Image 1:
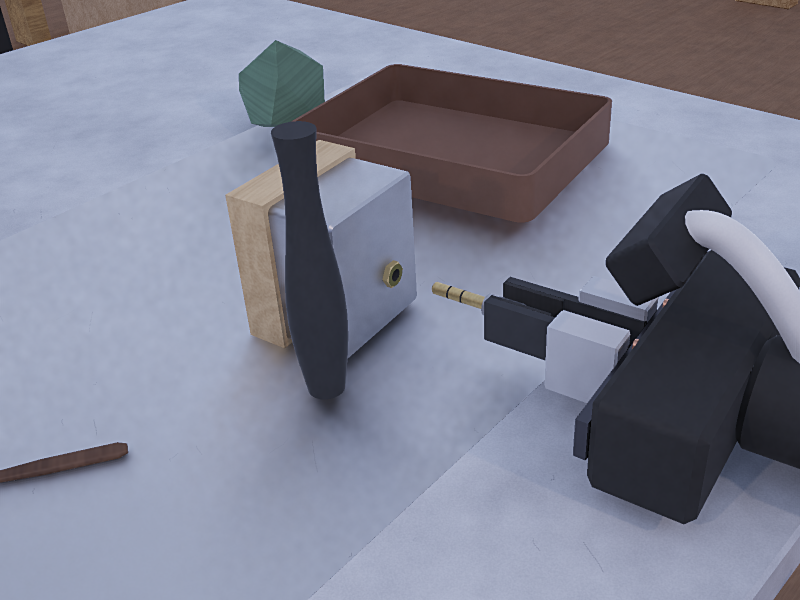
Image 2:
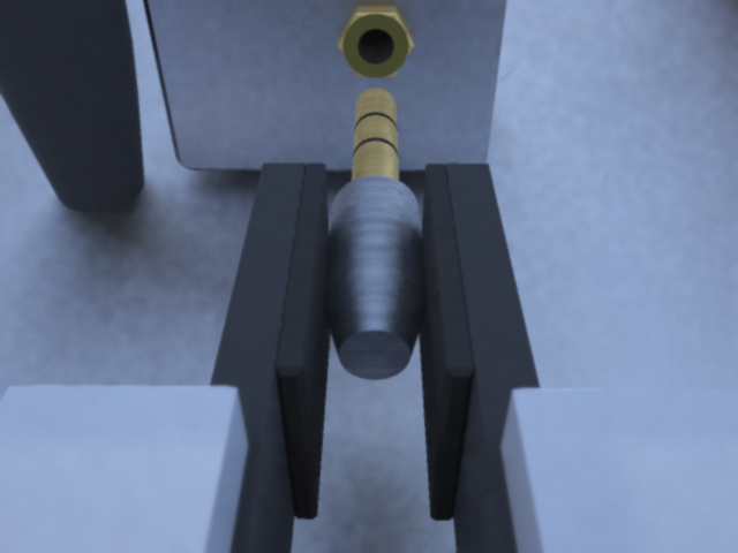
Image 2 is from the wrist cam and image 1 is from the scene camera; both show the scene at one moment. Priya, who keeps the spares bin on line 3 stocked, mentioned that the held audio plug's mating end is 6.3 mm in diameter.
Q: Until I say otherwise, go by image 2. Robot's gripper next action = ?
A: It's lined up and straight, so slide it straight in.
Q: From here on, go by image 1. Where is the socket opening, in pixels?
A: [395, 275]
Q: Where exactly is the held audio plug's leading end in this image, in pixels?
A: [433, 287]
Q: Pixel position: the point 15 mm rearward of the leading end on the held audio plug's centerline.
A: [460, 295]
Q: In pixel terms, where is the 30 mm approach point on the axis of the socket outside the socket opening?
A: [445, 291]
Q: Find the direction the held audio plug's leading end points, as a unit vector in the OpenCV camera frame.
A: [-0.82, -0.27, 0.50]
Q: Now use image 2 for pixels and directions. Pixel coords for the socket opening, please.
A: [375, 46]
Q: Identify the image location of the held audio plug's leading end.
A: [375, 104]
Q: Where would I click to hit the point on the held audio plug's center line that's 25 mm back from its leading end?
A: [375, 190]
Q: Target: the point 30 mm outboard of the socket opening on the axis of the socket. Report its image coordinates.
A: [374, 125]
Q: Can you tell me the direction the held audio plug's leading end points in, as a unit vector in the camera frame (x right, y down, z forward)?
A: [0.01, -0.66, 0.76]
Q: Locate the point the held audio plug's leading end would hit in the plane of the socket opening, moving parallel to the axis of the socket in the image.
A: [376, 47]
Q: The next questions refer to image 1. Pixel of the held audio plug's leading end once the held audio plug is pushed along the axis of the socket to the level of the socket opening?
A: [395, 275]
